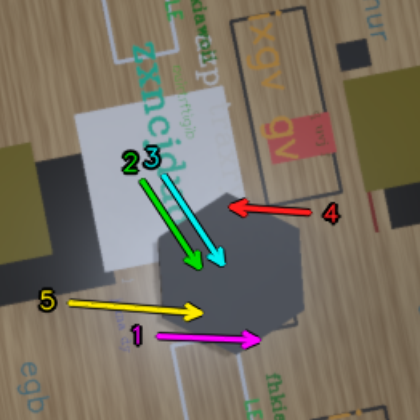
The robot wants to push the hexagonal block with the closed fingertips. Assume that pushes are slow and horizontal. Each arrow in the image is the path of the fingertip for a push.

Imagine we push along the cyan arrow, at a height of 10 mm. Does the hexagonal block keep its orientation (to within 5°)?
Yes
